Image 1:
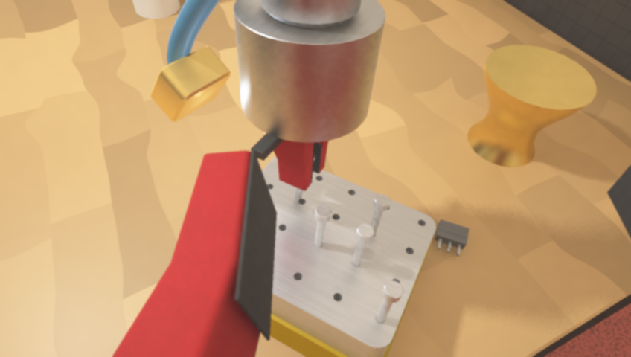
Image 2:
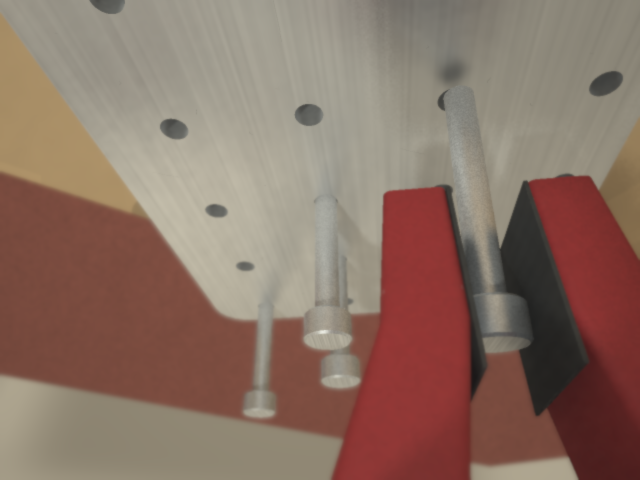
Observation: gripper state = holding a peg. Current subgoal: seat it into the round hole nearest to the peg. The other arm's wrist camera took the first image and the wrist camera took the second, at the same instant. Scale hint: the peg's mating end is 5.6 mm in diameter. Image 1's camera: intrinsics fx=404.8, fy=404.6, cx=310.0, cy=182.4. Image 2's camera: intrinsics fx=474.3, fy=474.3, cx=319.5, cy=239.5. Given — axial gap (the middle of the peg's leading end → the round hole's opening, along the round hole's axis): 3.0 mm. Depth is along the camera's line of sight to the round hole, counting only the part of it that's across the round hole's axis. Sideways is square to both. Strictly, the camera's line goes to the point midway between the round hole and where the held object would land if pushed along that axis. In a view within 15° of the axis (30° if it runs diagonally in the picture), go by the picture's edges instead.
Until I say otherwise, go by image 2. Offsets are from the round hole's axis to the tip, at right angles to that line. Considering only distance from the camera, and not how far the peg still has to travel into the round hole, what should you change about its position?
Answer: Move it farther from the camera
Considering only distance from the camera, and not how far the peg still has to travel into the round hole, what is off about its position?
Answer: It is too close to the camera
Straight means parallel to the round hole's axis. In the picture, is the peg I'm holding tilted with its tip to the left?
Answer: No
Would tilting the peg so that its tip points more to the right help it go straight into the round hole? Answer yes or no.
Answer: no
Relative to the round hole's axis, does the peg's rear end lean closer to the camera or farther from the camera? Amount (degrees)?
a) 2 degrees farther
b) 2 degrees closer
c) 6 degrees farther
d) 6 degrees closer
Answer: c
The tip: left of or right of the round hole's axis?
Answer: right
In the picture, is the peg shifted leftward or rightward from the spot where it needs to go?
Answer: It's shifted rightward.
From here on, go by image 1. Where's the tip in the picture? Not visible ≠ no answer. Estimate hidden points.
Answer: (297, 196)
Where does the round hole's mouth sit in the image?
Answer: (302, 201)
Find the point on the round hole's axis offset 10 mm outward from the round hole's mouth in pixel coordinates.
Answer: (302, 192)
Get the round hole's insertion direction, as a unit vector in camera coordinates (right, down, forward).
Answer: [-0.08, 0.68, 0.73]
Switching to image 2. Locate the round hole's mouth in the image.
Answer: (452, 100)
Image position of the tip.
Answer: (458, 94)
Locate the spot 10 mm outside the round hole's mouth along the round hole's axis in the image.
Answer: (460, 135)
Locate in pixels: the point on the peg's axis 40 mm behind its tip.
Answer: (487, 292)
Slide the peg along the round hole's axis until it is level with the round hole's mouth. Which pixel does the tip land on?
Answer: (455, 84)
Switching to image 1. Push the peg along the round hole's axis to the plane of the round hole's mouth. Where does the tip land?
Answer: (297, 199)
